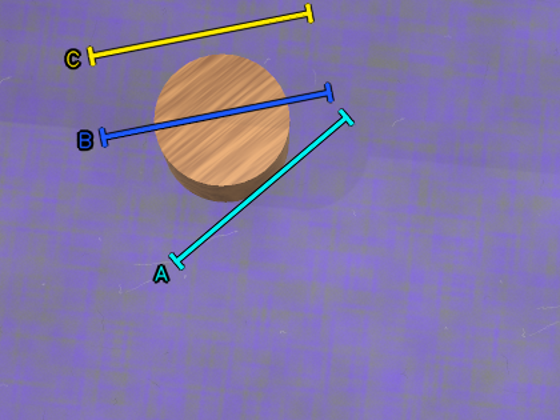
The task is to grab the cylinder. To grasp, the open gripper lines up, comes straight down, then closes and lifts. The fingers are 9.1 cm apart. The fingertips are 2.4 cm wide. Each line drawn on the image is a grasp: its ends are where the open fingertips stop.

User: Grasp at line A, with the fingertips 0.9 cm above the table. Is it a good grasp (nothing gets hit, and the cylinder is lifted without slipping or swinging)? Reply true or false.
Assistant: false
